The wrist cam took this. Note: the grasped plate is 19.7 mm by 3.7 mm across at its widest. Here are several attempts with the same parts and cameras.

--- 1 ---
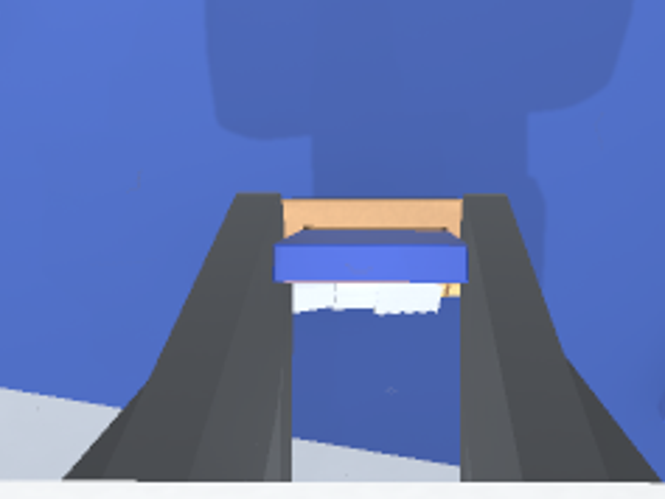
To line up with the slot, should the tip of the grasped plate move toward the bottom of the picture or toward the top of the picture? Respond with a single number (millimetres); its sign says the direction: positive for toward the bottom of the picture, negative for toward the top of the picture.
0
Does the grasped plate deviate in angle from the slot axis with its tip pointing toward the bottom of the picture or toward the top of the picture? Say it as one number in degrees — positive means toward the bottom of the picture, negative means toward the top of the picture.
0
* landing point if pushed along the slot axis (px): (375, 242)

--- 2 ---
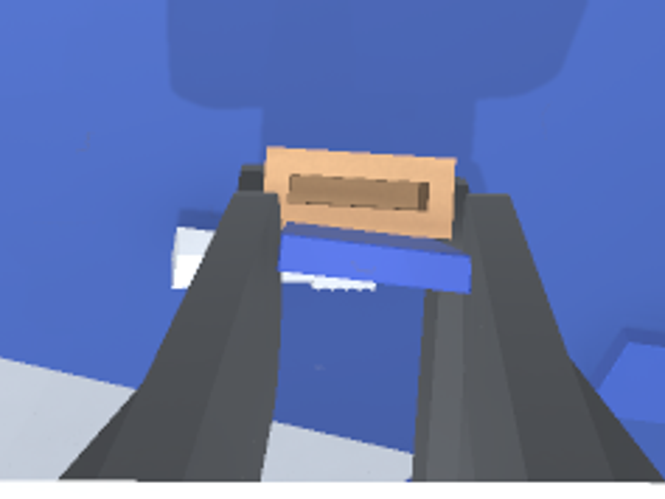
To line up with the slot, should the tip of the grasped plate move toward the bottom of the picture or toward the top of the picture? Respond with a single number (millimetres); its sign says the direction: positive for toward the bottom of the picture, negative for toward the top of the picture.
-7
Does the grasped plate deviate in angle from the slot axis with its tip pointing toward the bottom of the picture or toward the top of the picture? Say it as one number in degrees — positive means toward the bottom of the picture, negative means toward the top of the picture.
0
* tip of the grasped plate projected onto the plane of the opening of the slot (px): (354, 240)

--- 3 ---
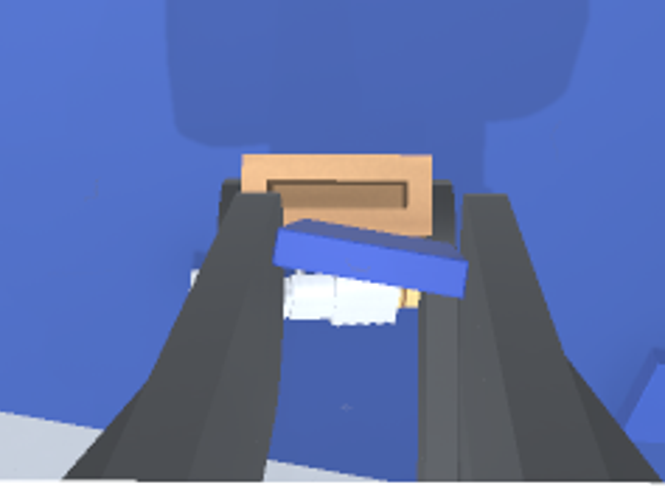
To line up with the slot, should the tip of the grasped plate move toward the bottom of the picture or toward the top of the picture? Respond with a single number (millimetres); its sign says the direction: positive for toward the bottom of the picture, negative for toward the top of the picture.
-7
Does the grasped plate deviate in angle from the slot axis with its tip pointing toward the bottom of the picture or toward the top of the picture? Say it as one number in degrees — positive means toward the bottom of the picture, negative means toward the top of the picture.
-2
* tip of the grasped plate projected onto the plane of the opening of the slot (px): (373, 244)

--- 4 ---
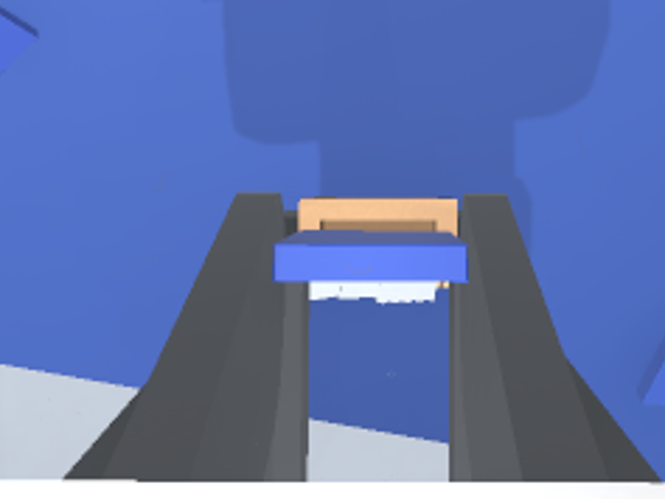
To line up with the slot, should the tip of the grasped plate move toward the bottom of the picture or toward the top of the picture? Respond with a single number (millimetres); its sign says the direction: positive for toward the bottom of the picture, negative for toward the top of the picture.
0
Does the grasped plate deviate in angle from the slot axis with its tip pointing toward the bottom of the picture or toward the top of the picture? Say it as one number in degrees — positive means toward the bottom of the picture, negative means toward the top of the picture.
0
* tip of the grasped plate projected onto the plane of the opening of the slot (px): (378, 232)

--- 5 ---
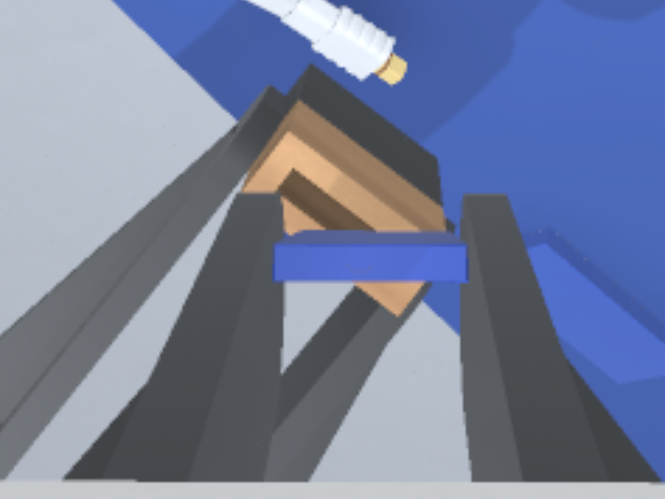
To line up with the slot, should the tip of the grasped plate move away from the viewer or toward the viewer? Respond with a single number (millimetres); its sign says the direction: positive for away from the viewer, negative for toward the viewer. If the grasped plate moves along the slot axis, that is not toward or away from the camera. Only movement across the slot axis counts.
-2
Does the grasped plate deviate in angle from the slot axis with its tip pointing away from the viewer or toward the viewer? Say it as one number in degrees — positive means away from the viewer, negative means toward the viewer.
16
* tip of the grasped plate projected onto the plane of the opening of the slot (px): (375, 239)
